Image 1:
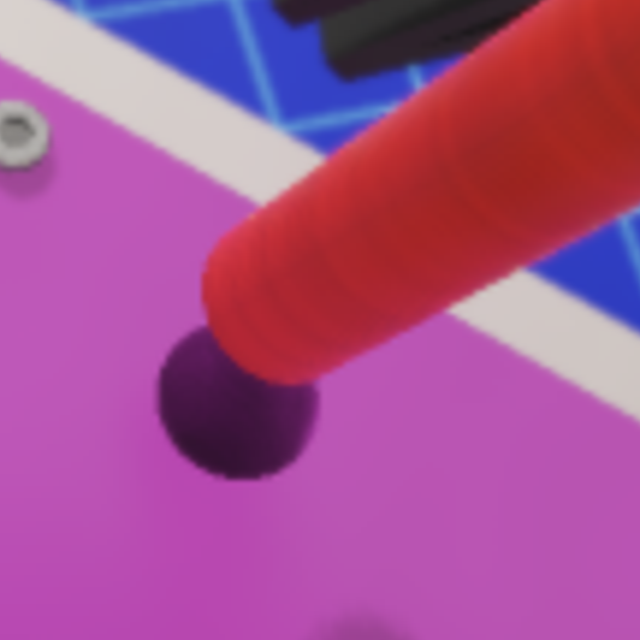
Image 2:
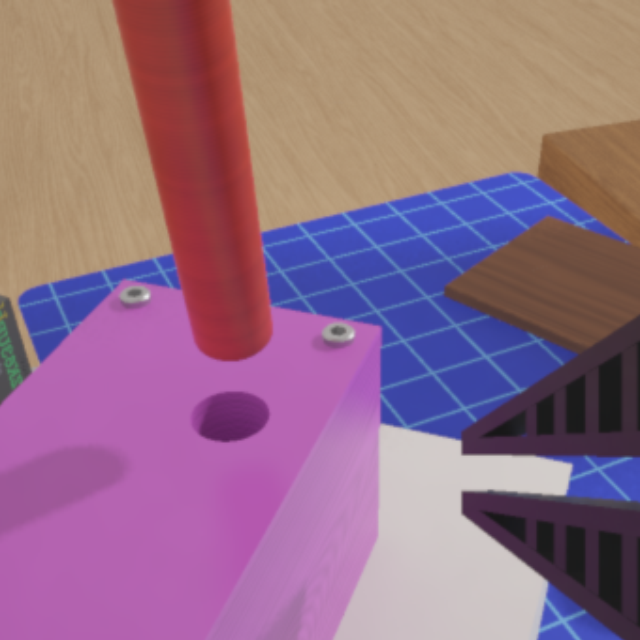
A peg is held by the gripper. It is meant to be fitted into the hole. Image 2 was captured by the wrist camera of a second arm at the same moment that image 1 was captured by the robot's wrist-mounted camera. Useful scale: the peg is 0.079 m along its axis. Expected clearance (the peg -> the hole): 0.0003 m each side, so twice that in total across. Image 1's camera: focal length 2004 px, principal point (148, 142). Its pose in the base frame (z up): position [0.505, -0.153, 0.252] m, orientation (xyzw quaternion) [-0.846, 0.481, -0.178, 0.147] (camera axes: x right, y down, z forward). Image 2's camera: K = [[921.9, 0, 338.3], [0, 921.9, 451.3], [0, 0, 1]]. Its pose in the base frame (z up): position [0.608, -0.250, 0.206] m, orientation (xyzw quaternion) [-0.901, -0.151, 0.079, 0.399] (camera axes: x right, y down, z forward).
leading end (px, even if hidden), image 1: (273, 304)
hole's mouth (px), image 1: (238, 399)
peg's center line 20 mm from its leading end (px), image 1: (432, 204)
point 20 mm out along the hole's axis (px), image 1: (303, 299)
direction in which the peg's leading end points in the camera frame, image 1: [-0.39, 0.35, 0.85]
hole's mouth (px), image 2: (230, 415)
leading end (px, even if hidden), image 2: (233, 335)
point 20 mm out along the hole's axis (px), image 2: (215, 300)
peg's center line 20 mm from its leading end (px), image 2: (213, 225)
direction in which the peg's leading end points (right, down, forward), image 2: [0.03, 0.56, 0.83]
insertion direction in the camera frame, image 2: [0.02, 0.74, 0.67]
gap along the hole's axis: 13.8 mm
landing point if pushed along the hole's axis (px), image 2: (242, 412)
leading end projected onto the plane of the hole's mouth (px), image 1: (231, 372)
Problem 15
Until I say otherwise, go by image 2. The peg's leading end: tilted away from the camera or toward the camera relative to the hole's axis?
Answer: away
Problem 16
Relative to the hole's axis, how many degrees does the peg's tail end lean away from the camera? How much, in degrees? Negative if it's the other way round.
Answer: -14
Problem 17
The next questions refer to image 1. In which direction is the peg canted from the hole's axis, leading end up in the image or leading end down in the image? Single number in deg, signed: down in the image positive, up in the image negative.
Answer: -3
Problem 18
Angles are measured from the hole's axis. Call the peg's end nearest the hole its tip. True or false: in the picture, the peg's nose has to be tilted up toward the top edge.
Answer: False
